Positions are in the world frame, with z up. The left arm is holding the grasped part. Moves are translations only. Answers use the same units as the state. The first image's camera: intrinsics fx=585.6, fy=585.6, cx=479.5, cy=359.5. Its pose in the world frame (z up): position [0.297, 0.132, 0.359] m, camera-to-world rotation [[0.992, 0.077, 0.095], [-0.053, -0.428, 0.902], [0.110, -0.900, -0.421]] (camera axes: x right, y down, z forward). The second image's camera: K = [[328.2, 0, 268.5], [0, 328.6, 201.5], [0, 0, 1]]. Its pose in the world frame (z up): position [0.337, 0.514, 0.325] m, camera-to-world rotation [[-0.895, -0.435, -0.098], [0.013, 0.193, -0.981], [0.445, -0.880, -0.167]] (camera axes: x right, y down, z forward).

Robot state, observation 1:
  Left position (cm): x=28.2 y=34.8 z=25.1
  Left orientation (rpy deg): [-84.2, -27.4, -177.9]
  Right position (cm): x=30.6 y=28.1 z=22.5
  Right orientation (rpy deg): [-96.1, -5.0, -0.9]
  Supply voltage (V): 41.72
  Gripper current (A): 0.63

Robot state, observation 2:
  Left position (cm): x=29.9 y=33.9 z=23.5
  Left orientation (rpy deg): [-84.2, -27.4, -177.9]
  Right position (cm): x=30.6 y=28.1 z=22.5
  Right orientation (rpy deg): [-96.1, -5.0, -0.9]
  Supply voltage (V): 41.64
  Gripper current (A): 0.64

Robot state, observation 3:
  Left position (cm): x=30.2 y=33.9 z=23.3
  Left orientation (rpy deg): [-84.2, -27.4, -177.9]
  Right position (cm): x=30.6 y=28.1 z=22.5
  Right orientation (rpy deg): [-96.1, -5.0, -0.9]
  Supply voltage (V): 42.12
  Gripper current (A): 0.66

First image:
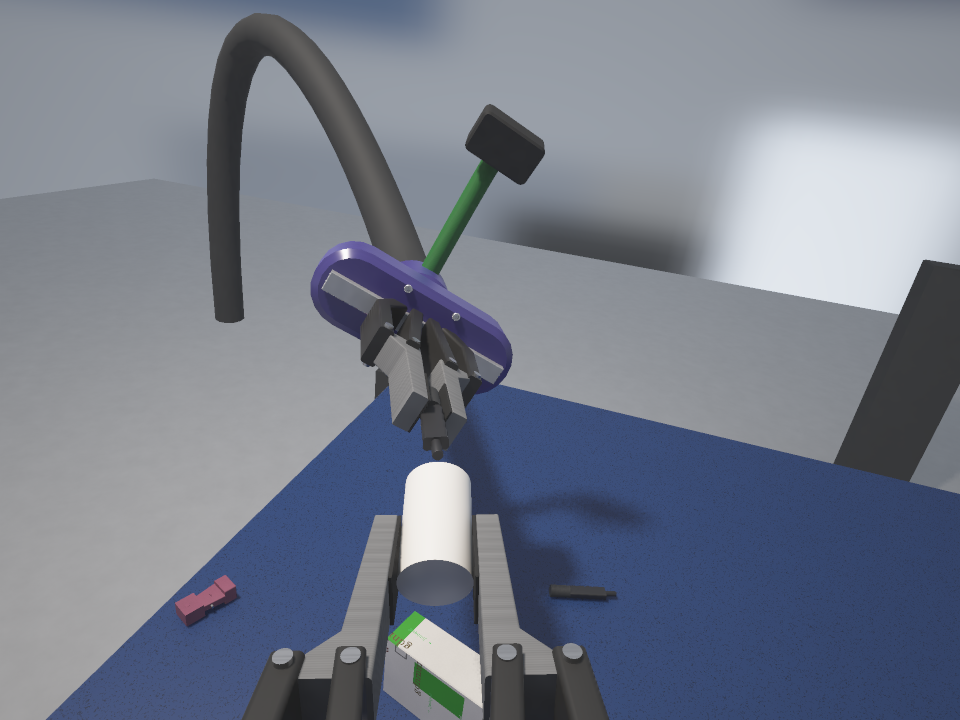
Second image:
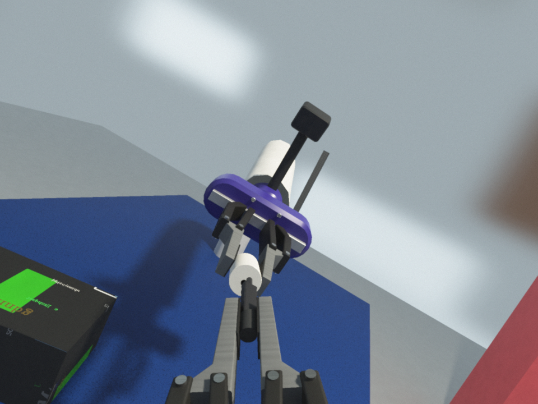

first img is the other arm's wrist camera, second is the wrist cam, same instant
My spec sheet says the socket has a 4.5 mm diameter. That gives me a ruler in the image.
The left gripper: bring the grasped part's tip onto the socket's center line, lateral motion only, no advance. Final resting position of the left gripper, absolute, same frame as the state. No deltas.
x=30.3 y=34.0 z=22.7
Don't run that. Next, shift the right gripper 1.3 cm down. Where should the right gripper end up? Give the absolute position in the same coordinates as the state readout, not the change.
x=30.6 y=28.1 z=21.2
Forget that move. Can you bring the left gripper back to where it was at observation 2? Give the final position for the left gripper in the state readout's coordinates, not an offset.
x=29.9 y=33.9 z=23.5
